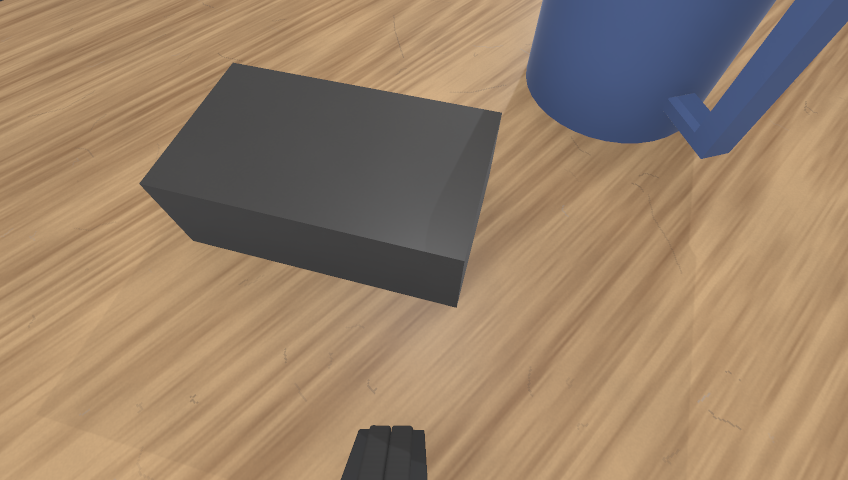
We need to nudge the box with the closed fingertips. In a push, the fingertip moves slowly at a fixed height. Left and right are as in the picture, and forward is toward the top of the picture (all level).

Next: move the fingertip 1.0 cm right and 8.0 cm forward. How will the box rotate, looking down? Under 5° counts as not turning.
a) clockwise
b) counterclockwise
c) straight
b
